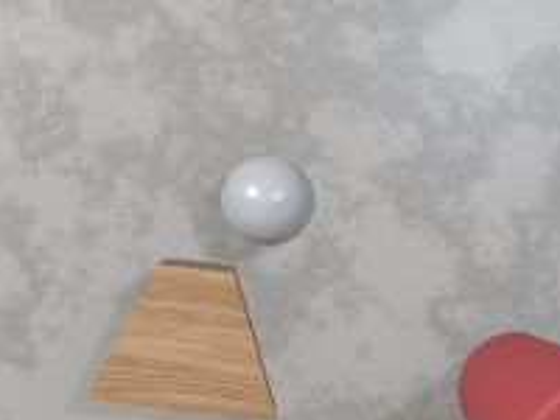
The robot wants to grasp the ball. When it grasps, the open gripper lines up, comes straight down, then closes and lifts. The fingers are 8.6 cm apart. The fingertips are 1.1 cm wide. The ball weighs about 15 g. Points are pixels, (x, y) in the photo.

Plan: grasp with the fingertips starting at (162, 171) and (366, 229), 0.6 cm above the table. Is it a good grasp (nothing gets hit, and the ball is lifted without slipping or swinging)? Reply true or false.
true
